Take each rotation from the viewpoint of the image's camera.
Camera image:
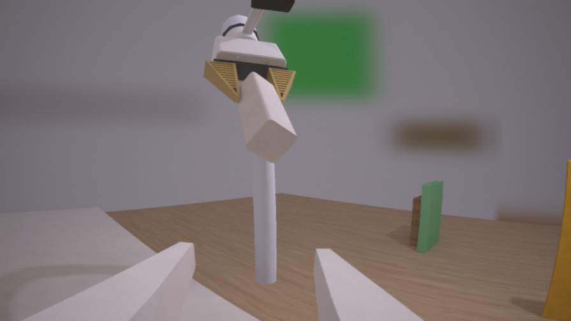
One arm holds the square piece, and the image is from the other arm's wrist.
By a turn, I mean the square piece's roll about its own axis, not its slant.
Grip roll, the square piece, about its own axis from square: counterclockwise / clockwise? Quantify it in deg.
28 deg clockwise
